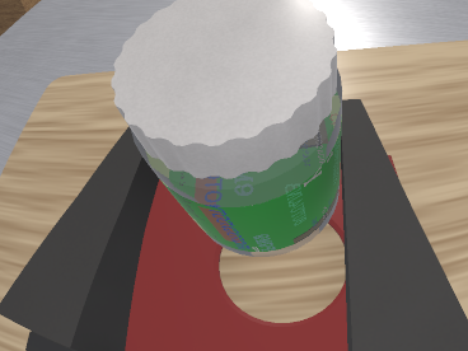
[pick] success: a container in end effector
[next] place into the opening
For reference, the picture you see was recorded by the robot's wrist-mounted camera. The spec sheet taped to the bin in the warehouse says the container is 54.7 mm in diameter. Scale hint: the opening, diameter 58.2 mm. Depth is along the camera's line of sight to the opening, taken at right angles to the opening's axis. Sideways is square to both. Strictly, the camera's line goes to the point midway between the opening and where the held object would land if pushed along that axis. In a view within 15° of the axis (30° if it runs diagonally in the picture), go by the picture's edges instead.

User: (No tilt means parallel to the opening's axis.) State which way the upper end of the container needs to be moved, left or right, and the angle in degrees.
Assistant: Right, 2 degrees
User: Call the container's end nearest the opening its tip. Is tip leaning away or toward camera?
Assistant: away
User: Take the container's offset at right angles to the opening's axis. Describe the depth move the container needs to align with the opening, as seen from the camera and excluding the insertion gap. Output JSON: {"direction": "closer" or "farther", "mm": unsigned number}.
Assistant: {"direction": "closer", "mm": 13.1}
